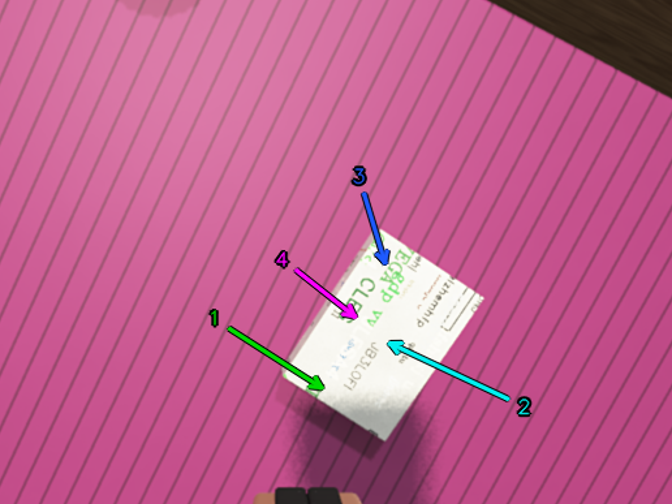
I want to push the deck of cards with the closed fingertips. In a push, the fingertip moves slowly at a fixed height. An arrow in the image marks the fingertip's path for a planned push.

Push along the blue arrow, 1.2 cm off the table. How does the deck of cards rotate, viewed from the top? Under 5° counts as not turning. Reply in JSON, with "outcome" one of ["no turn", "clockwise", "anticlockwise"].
{"outcome": "clockwise"}

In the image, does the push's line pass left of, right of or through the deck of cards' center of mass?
Right of it

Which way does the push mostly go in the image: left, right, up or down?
down
